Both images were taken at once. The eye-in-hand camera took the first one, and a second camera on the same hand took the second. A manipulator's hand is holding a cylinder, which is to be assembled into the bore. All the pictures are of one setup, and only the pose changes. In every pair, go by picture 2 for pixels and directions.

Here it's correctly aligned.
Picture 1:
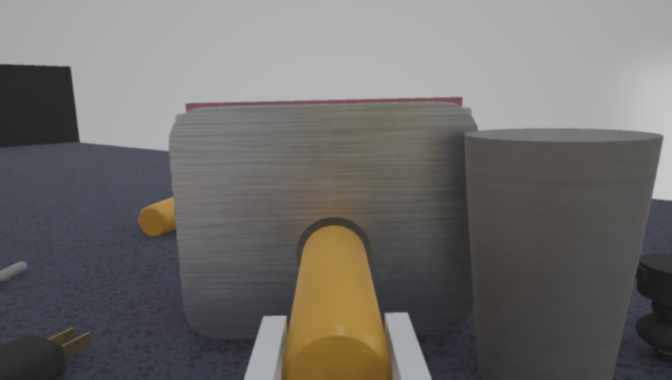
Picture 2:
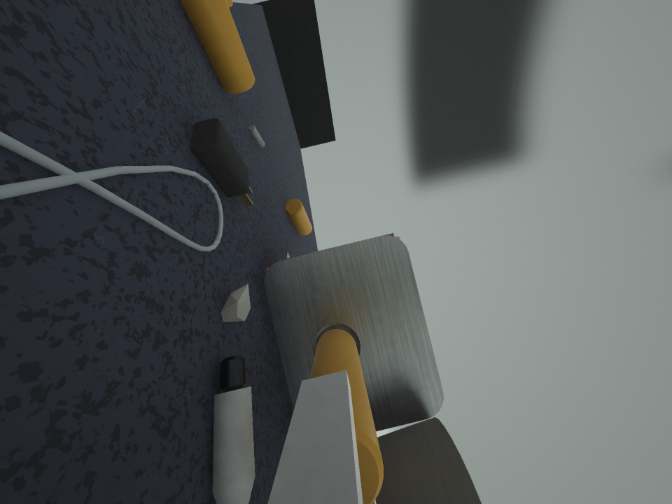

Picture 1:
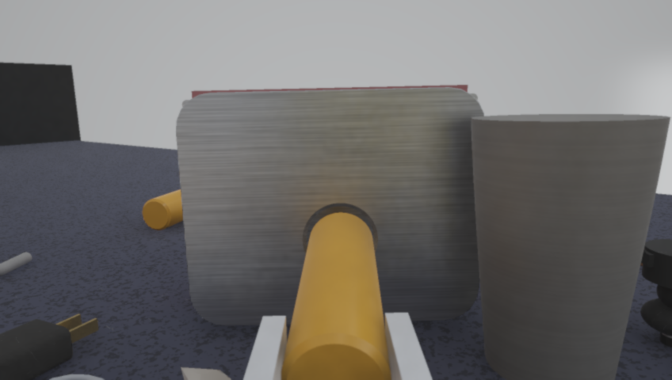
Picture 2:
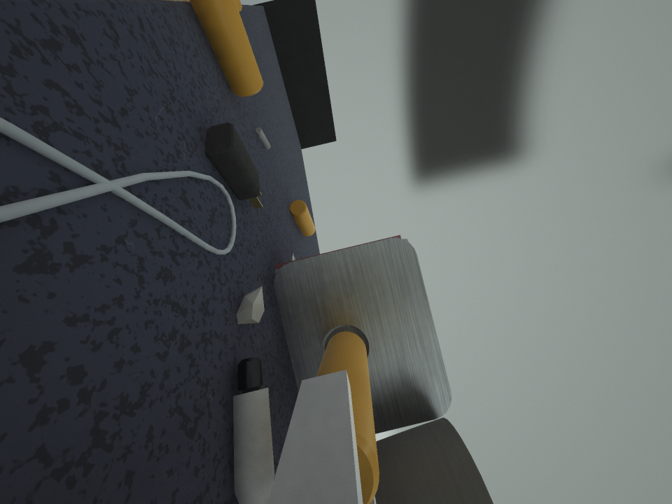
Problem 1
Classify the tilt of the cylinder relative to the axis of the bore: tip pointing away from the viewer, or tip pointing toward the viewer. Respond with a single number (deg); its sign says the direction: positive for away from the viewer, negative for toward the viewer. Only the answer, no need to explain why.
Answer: 2
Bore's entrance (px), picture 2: (345, 348)
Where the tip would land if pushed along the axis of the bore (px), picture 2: (346, 348)

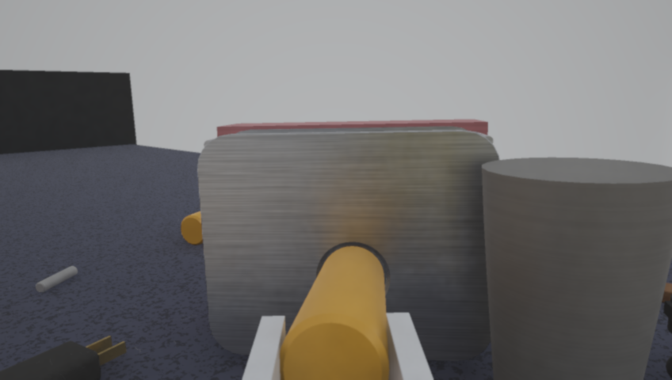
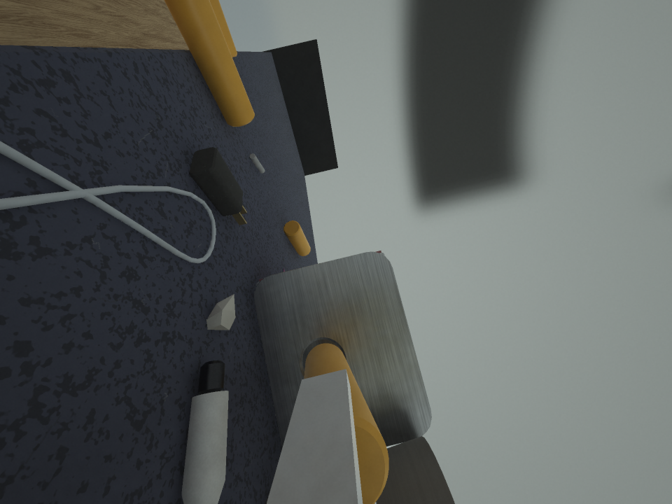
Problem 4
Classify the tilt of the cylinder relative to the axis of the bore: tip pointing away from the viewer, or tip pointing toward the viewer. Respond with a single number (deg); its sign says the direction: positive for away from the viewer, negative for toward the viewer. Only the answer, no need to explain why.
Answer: 3
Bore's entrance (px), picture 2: (322, 361)
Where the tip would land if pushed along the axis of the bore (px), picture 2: (325, 361)

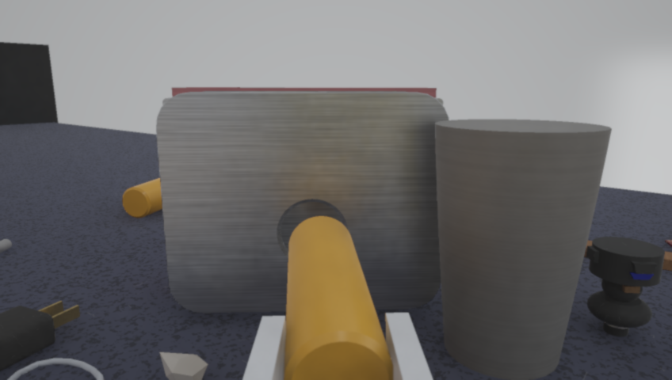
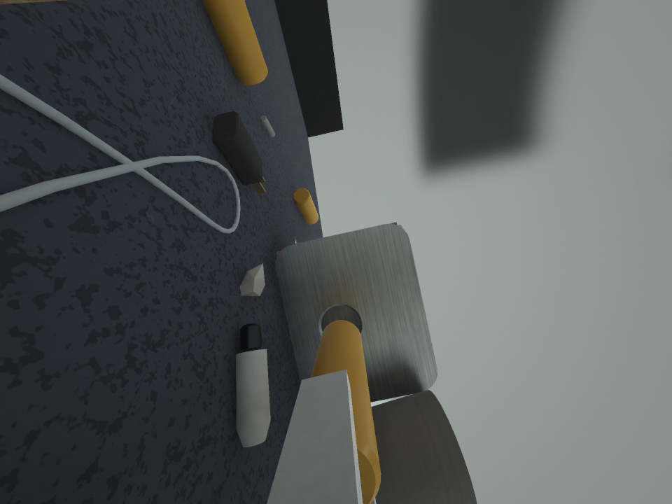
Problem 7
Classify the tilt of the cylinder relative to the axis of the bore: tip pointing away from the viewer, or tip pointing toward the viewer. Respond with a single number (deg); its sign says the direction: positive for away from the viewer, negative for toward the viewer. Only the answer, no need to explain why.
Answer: -2
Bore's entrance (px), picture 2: (340, 325)
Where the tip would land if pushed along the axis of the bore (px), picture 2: (341, 330)

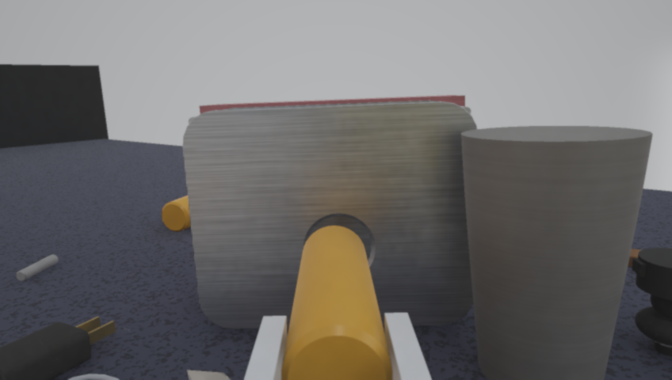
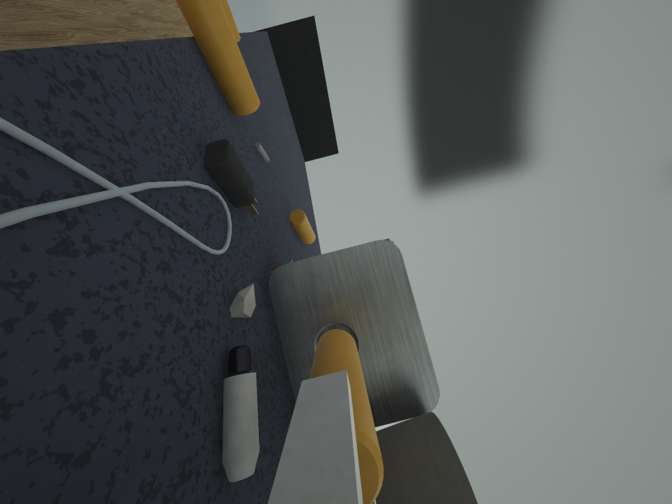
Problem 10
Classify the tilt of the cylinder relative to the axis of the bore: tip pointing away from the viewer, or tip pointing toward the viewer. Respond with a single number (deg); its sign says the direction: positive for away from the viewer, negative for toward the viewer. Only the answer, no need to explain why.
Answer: -2
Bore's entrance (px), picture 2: (336, 345)
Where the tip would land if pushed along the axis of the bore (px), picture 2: (337, 342)
